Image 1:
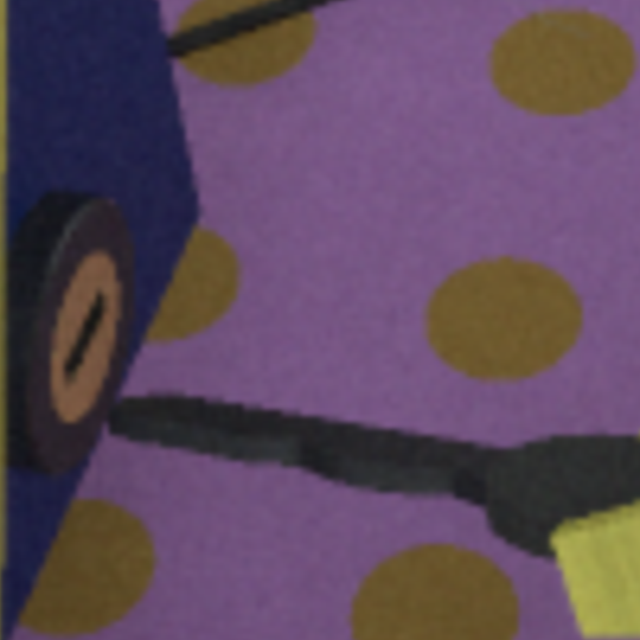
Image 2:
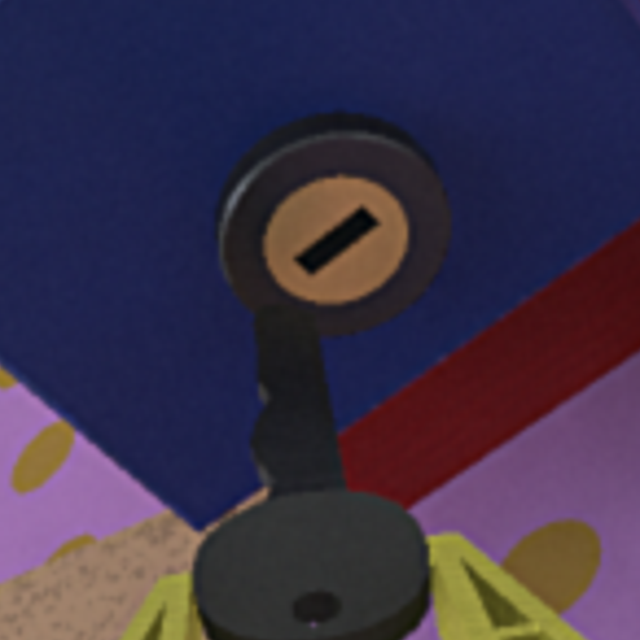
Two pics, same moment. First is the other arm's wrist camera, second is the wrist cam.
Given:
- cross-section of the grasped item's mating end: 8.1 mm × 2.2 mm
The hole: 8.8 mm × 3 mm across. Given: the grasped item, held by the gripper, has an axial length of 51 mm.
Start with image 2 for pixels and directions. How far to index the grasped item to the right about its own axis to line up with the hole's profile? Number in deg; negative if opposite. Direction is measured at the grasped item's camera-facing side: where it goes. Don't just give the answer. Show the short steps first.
Across its leading end, its midline runs from [259, 316] to [284, 312]
Matched to the hole, that would run from [262, 321] to [281, 307]
So it's rolled about 32° to the right
Final answer: -32
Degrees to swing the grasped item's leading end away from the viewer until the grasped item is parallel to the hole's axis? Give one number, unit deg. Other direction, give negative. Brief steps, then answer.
If it were straight, the grasped item would be seen about 34° from end-on
It's seen about 31° from end-on
Its back end leans 34 - 31 = 3° toward the viewer, so its leading end points away from the viewer
Final answer: -3
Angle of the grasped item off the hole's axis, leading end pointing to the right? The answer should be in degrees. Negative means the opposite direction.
2
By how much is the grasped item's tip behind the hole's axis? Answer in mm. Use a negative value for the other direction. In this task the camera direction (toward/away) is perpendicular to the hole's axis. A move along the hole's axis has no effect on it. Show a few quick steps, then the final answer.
Image 2: leading end at [272, 314], hole at [336, 241]
Image 1: leading end at [116, 416], hole at [85, 336]
Let g be the gap along the axis, d the offset away from image 2's camera, and s the offset to the right in image 2
s ≈ -7.7 mm
In image 2 it looks 5.0 mm out along the axis: 0.53 g + 0.85 d + 0.03 s = 5.0
In image 1 it looks 3.7 mm out along the axis: 0.94 g + 0.16 d + 0.31 s = 3.7
Solving: g = 6.1 mm, d = 2.4 mm
Final answer: 2.4
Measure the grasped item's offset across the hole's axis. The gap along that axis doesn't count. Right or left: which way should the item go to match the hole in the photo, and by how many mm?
Right, 7.7 mm
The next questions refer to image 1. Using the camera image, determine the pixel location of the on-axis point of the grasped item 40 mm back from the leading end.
[594, 496]
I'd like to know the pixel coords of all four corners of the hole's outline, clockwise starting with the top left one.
[101, 284], [106, 307], [68, 389], [62, 366]
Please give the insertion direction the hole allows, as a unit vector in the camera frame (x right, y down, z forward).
[-0.92, -0.10, 0.38]
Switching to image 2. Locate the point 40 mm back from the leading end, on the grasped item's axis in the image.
[309, 565]
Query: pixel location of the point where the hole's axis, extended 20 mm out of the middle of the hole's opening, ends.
[367, 356]
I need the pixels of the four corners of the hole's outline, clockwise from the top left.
[291, 258], [362, 204], [381, 223], [310, 277]
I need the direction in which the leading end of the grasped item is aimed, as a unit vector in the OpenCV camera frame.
[-0.05, -0.65, 0.75]
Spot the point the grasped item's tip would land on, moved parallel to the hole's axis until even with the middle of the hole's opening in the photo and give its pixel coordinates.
[264, 281]
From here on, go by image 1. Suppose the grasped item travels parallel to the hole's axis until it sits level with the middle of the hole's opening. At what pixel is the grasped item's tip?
[47, 401]
